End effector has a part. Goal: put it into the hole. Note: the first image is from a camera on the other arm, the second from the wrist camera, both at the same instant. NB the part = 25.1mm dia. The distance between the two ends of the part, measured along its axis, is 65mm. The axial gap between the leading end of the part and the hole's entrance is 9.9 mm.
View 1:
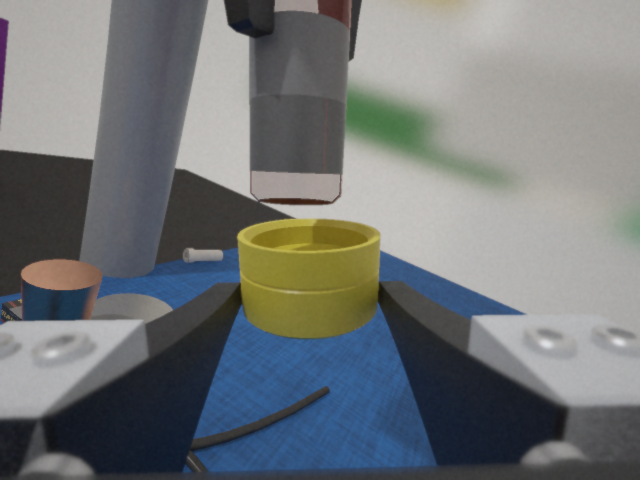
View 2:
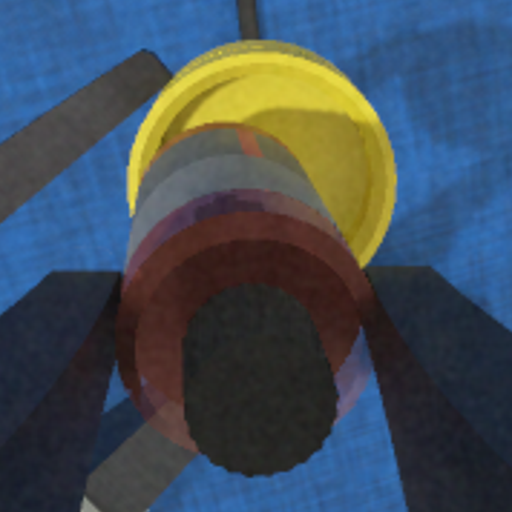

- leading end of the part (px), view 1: (296, 201)
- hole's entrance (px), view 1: (309, 232)
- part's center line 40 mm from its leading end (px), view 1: (299, 42)
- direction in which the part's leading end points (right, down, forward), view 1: [-0.04, 0.98, 0.21]
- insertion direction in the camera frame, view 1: [0.00, 0.97, 0.26]
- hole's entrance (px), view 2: (263, 186)
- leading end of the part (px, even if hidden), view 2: (223, 203)
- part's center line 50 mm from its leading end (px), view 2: (248, 336)
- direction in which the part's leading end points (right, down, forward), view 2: [-0.14, -0.20, 0.97]
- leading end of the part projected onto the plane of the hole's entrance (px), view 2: (225, 187)
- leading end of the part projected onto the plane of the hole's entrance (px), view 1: (296, 236)
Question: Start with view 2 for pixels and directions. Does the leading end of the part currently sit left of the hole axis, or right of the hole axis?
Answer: left
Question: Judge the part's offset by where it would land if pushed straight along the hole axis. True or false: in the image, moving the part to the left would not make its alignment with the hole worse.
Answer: False
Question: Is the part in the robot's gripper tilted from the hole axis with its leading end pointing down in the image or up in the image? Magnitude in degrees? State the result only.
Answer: 0°
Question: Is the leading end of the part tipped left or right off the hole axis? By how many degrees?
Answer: left, 4°
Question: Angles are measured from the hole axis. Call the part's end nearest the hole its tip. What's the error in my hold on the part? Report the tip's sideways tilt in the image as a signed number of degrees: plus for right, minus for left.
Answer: -4°
